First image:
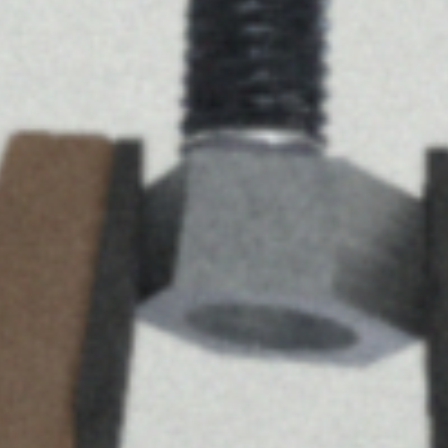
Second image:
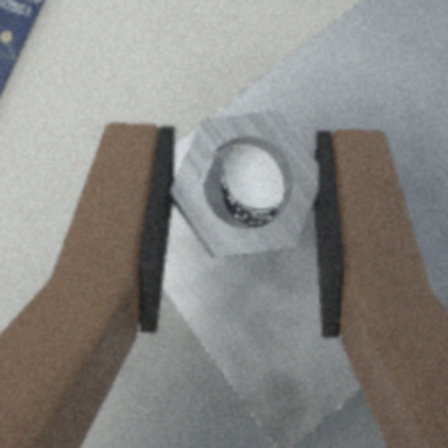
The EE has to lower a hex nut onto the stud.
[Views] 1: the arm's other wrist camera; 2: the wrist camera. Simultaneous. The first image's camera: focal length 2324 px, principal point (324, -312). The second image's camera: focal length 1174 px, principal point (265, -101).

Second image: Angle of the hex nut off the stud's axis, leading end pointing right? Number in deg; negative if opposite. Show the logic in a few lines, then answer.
Leading end at (241, 187)
10 mm back along its center line: (249, 181)
If it were straight, that would be at (241, 180)
The difference has a component of 8.3 px right
At about 8.52 px/mm, that's 8.3 / 8.52 = 1.0 mm
Its rear end leans asin(1.0 / 10) = 6° that way, so its leading end points left
Answer: -6
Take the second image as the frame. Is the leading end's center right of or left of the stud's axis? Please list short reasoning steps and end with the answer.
Leading end at (241, 187), stud at (260, 171)
Gap along the axis ≈ 2.7 mm
Pushed straight on, it lands at (241, 189)
Its miss has a component of 19.4 px left
Scale that way ≈ 7.82 px/mm
Offset = 19.4 / 7.82 = 2.5 mm
Answer: left
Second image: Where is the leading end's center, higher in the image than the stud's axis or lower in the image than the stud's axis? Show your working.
Leading end at (241, 187), stud at (260, 171)
Gap along the axis ≈ 2.7 mm
Pushed straight on, it lands at (241, 189)
Its miss has a component of 17.6 px down in the image
Scale that way ≈ 8.01 px/mm
Offset = 17.6 / 8.01 = 2.2 mm
Answer: lower
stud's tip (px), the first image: (252, 161)
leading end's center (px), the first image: (289, 193)
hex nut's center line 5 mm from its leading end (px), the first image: (279, 271)
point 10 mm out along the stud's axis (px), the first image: (246, 318)
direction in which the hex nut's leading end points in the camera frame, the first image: [0.12, -0.86, 0.49]
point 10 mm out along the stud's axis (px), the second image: (261, 163)
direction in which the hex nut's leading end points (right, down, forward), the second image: [-0.12, 0.31, 0.94]
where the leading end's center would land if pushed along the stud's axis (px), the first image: (290, 151)
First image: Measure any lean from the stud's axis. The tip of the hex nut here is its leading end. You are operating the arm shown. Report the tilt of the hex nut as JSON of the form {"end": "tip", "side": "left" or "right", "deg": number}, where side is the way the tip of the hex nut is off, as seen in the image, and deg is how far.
{"end": "tip", "side": "right", "deg": 6}
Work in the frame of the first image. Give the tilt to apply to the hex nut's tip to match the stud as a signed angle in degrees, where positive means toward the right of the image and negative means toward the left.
-6°
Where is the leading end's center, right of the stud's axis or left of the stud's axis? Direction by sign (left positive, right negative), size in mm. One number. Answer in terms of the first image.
-2.4
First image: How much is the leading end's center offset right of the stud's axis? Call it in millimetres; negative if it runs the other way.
2.4
